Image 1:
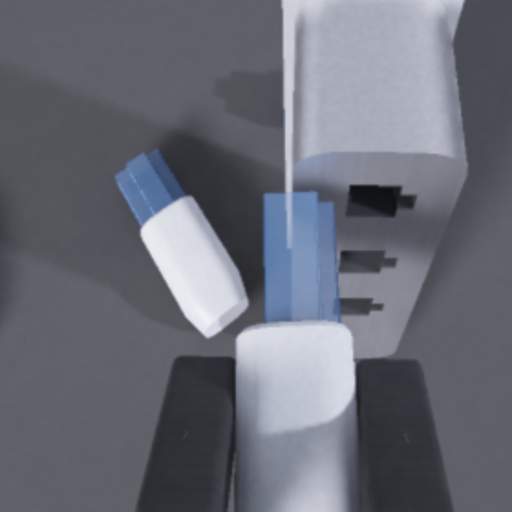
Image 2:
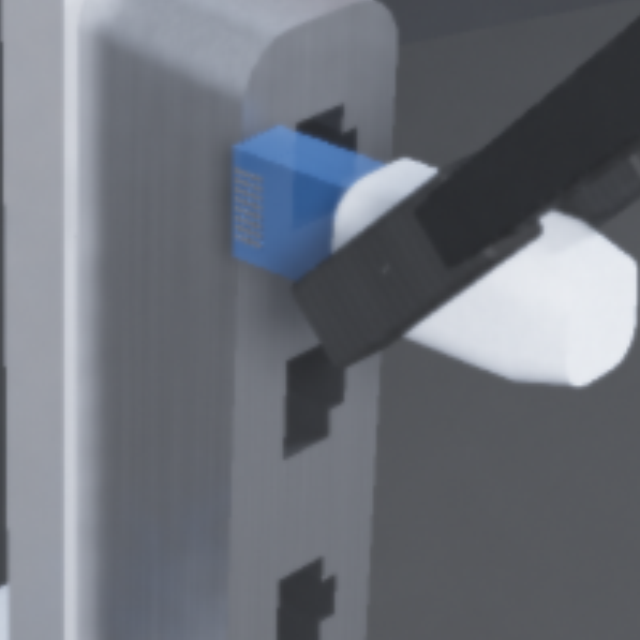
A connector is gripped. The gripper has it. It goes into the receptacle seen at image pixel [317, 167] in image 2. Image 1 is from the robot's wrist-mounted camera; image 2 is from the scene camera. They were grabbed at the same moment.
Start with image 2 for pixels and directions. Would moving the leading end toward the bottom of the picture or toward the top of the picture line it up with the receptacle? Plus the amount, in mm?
Up, 4.6 mm
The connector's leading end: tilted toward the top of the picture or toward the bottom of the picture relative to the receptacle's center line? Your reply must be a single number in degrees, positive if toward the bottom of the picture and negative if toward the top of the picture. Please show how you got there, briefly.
Leading end at (253, 190)
30 mm back along its center line: (501, 283)
If it were straight, that would be at (490, 301)
The difference has a component of 21.0 px toward the top of the picture
At about 10.97 px/mm, that's 21.0 / 10.97 = 1.9 mm
Its tail end leans asin(1.9 / 30) = 4° that way, so its leading end points toward the bottom of the picture
Final answer: +4
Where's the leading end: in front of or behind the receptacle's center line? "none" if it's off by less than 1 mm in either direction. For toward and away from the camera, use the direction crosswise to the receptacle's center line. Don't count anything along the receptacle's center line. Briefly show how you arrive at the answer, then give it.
Image 2: leading end at (253, 190), receptacle at (317, 167)
Image 1: leading end at (290, 209), receptacle at (373, 201)
Let g be the gap along the axis, d the offset away from image 2's camera, and s the offset downward in image 2
s ≈ 4.6 mm
In image 2 it looks -4.7 mm out along the axis: 0.8 g + 0.6 d - 0.01 s = -4.7
In image 1 it looks -10.8 mm across the axis (right is positive): 0.77 d - 0.64 s = -10.8
Solving: g = 1.8 mm, d = -10.2 mm
Final answer: In front
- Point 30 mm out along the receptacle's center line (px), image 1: (385, 481)
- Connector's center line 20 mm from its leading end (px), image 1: (295, 387)
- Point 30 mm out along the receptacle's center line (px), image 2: (550, 273)
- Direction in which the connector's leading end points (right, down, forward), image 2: [-0.79, -0.30, 0.54]
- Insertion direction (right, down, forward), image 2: [-0.76, -0.35, 0.55]
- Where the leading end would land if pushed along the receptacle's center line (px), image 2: (240, 183)
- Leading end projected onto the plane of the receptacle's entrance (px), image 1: (291, 195)
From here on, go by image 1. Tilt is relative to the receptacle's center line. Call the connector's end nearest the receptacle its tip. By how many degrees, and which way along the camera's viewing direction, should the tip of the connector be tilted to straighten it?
2° toward the camera
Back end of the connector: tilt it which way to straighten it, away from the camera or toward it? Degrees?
Away from the camera, 2°
